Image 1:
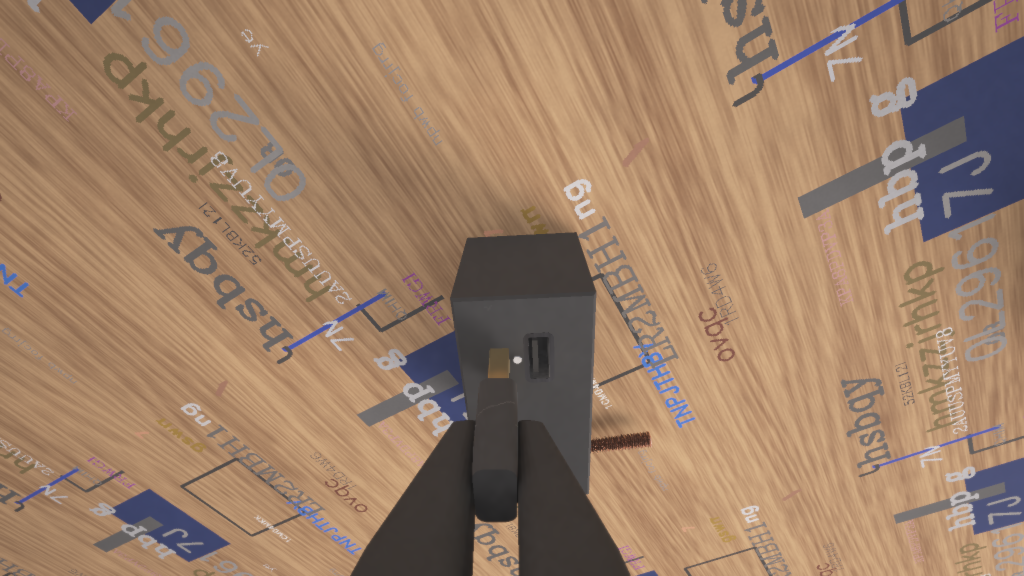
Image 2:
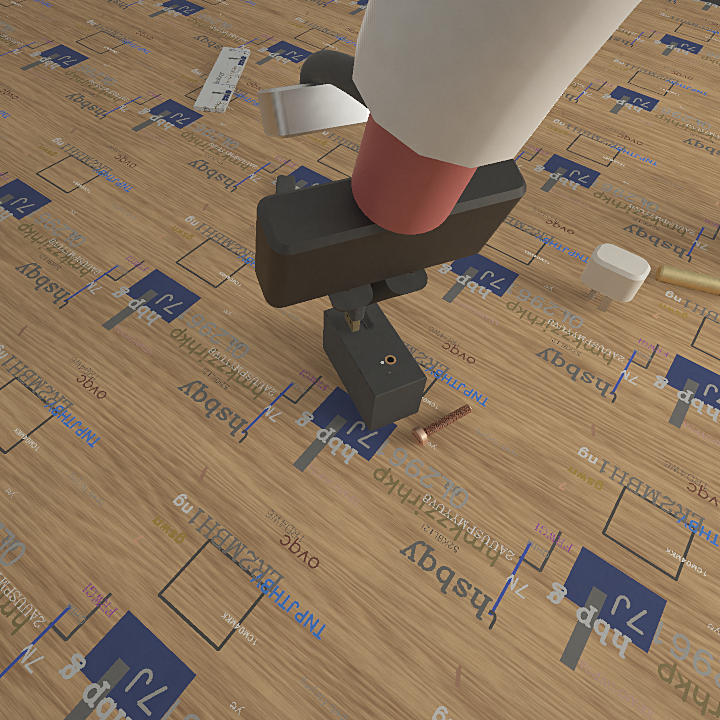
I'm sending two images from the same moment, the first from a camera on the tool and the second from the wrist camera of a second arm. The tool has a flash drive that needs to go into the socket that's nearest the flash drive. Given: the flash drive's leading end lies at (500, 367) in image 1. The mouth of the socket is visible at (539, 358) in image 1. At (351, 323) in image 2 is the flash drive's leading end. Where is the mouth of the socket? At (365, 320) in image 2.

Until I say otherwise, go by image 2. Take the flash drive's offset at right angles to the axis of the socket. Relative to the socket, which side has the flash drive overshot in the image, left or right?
Left
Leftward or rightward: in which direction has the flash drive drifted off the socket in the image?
Leftward
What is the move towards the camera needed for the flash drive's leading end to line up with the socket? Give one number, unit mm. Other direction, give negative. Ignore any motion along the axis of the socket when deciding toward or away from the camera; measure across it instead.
-5.5
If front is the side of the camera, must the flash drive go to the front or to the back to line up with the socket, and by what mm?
To the back, 5.5 mm.
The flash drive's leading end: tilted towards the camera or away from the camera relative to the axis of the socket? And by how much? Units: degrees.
Away, 2°
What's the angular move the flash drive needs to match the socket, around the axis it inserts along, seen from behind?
3 degrees counterclockwise
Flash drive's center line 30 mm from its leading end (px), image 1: (496, 476)
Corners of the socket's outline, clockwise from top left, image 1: (527, 337), (549, 336), (550, 378), (529, 378)
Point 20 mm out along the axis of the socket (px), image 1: (543, 418)
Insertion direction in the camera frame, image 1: [0.01, -0.47, 0.88]
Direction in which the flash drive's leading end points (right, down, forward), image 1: [0.00, -0.50, 0.86]
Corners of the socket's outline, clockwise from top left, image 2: (356, 314), (364, 311), (373, 326), (366, 328)
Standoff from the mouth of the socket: 1.9 mm
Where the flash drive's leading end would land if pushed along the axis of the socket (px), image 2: (351, 325)
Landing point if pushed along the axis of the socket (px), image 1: (500, 362)
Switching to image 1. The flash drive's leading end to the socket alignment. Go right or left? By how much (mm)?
Right, 9.5 mm
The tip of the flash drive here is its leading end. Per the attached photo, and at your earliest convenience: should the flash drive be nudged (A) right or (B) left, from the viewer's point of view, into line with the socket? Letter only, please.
A
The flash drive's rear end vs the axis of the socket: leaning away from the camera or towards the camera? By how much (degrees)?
Away, 2°
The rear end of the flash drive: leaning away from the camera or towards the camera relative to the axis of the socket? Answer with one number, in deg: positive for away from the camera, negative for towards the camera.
2
